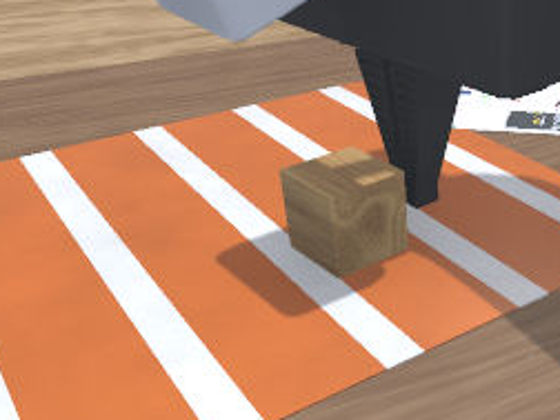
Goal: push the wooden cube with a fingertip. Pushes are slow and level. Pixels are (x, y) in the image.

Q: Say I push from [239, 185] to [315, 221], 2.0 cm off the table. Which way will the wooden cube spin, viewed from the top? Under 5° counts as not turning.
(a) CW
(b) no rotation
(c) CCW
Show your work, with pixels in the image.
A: In the image, it goes mostly right.
The center of mass is at [345, 210]. Projected to the push's height, it's at [345, 205].
The push's line passes below the center of mass.
Pushing right, below the center of mass, turns it counterclockwise.
Answer: c
